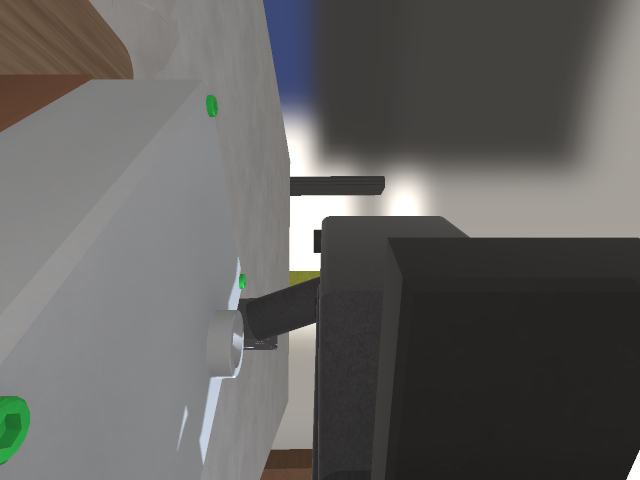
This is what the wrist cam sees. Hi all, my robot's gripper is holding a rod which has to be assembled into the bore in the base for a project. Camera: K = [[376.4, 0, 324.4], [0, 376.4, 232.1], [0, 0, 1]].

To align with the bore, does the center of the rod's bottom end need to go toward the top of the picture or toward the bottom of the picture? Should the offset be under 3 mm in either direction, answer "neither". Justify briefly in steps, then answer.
Tip at x=255, y=320, bore at x=237, y=343
Gap along the axis ≈ 3.6 mm
Pushed straight in, it lands at x=244, y=320
Its miss has a component of 22.2 px toward the top of the picture
Scale that way ≈ 3.43 px/mm
Offset = 22.2 / 3.43 = 6.5 mm
Final answer: Down

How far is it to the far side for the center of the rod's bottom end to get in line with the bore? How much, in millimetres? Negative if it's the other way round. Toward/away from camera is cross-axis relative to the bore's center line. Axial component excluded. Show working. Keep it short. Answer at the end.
Tip at x=255, y=320, bore at x=237, y=343
Gap along the axis ≈ 3.6 mm
Pushed straight in, it lands at x=244, y=320
Its miss has a component of 5.4 px to the far side
Scale that way ≈ 0.65 px/mm
Offset = 5.4 / 0.65 = 8.3 mm
Final answer: -8.3

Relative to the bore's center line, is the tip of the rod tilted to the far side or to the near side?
Far side

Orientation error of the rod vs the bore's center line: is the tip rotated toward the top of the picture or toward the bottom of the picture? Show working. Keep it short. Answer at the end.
Tip at x=255, y=320
10 mm back along its center line: x=284, y=310
If it were straight, that would be at x=287, y=320
The difference has a component of 9.4 px toward the top of the picture
At about 3.27 px/mm, that's 9.4 / 3.27 = 2.9 mm
Its rear end leans asin(2.9 / 10) = 17° that way, so its tip points toward the bottom of the picture
Final answer: Down
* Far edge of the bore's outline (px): x=242, y=342
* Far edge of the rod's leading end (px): x=262, y=319
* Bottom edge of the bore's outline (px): x=236, y=367
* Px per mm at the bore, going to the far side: 0.7
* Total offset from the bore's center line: 10.5 mm
